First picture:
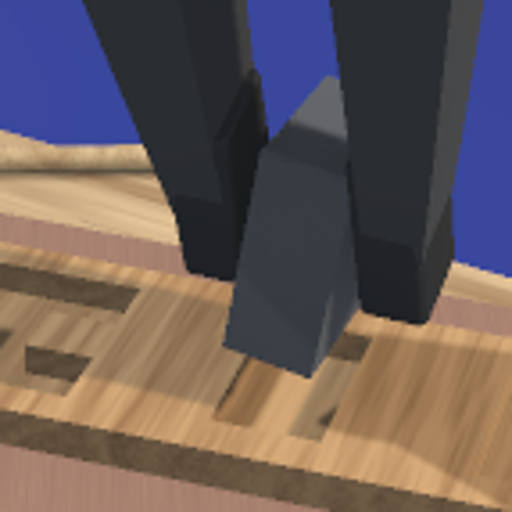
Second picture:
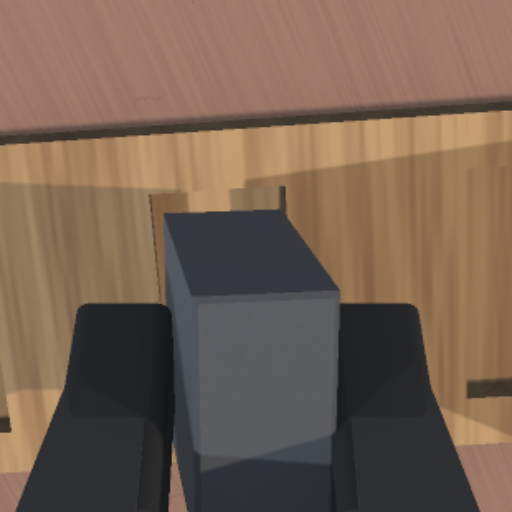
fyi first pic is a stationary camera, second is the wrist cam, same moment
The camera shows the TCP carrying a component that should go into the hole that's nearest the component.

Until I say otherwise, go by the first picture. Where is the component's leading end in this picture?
(297, 321)

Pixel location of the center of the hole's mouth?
(293, 377)

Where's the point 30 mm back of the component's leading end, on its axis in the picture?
(337, 138)

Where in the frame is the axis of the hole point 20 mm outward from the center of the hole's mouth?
(298, 256)

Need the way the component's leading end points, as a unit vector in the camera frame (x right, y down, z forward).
[-0.20, 0.79, 0.57]

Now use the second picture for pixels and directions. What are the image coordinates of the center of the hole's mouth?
(225, 303)

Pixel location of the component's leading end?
(222, 317)

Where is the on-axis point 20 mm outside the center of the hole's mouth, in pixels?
(222, 362)

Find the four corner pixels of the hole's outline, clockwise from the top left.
(148, 194), (285, 185), (297, 405), (171, 413)

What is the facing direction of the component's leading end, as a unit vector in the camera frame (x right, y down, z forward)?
[-0.14, -0.36, 0.92]

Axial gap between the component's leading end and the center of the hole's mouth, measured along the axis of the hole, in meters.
0.009 m

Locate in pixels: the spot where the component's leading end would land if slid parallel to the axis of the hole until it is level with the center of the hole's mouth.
(224, 294)

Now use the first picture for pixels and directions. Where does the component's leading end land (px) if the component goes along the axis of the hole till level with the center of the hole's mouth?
(295, 373)

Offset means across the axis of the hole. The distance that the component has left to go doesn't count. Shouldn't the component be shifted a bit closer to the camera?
Yes

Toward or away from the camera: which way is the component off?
Away from the camera

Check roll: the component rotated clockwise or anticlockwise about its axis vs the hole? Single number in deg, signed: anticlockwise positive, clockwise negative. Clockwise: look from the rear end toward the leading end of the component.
-4

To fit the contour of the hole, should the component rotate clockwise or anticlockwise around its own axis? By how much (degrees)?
Anticlockwise, 4 degrees

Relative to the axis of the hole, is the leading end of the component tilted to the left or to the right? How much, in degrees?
Left, 8 degrees

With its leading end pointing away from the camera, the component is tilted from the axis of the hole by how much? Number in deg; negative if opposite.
2

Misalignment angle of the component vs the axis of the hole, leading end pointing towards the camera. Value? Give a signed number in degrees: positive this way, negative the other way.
-2
